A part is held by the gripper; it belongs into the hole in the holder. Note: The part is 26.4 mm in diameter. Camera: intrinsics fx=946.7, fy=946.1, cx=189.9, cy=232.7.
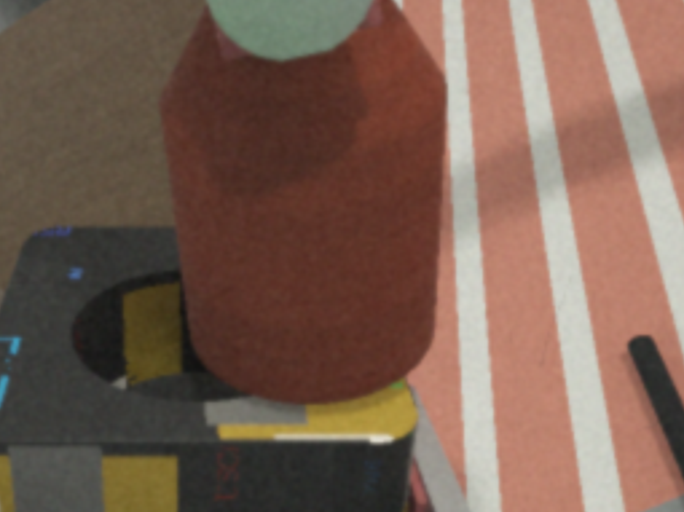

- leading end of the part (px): (310, 321)
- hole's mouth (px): (197, 327)
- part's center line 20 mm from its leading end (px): (303, 163)
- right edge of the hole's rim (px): (323, 332)
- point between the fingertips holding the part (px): (292, 6)
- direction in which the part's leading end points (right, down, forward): [0.10, 0.82, 0.56]
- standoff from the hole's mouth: 0.36 cm
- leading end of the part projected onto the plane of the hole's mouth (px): (308, 349)
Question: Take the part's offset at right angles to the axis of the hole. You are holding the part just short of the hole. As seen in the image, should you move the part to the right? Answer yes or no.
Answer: No
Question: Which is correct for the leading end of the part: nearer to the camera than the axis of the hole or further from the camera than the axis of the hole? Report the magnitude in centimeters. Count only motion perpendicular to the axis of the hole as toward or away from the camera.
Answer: 0.36 cm nearer
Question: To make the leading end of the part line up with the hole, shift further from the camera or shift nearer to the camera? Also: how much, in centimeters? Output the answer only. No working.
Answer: 0.36 cm further
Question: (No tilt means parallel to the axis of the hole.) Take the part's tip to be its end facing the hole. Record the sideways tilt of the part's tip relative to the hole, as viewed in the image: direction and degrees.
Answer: Right, 5°
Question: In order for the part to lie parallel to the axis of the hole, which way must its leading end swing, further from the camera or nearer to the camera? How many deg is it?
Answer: 9° nearer
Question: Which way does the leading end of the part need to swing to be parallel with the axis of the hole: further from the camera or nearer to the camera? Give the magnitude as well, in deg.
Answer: 9° nearer
